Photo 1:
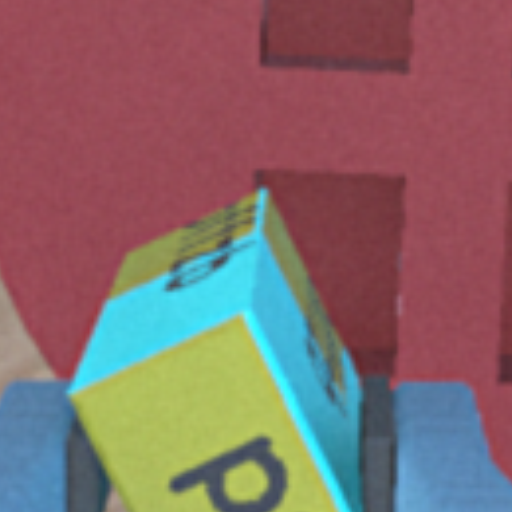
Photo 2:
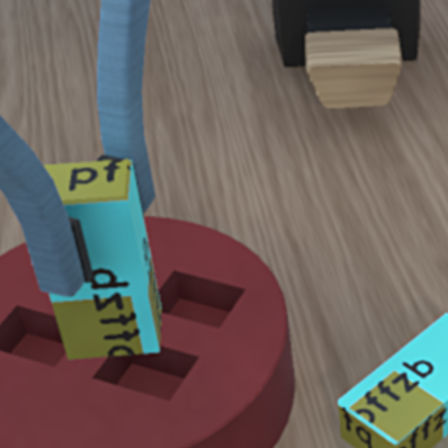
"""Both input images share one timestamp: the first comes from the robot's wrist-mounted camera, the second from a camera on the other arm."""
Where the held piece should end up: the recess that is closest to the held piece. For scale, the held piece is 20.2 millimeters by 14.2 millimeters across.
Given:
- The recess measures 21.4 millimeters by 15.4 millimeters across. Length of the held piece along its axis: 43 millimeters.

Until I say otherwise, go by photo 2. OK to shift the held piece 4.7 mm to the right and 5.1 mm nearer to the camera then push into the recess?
Not yet. That move goes the wrong way. Tilt the held piece's back end 2° nearer to the camera, pivoting on its leading end. Turn it 28° clockwise, as seen from its back end. Shift the held piece 4.7 mm to the right and 5.1 mm further from the camera. Then slide it straight in.
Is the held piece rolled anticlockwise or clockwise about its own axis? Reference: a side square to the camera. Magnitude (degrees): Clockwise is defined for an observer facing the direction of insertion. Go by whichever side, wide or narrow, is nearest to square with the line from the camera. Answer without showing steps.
Clockwise, 12°
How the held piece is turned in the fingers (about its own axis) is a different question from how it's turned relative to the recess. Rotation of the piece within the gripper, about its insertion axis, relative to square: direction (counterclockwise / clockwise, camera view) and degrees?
counterclockwise, 26°
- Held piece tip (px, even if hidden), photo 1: (243, 315)
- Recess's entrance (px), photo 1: (325, 274)
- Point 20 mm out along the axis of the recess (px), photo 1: (316, 329)
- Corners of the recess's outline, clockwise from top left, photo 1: (255, 168), (405, 175), (395, 379), (247, 372)
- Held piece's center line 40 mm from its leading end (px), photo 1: (223, 465)
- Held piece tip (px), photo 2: (116, 336)
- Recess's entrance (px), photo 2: (146, 367)
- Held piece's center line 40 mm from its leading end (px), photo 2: (81, 192)
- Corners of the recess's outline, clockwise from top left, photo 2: (124, 335), (199, 356), (169, 401), (91, 378)
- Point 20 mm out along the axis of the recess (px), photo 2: (130, 308)
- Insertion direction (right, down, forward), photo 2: [0.01, 0.68, 0.73]
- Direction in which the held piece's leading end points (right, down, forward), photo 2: [0.00, 0.72, 0.70]
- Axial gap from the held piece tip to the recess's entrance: 17.5 mm
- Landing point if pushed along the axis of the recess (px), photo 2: (130, 387)
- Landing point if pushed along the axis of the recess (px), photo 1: (258, 268)
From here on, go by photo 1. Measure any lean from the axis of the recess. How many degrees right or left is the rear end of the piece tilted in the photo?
3° right.
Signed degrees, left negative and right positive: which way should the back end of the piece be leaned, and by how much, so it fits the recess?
-3°
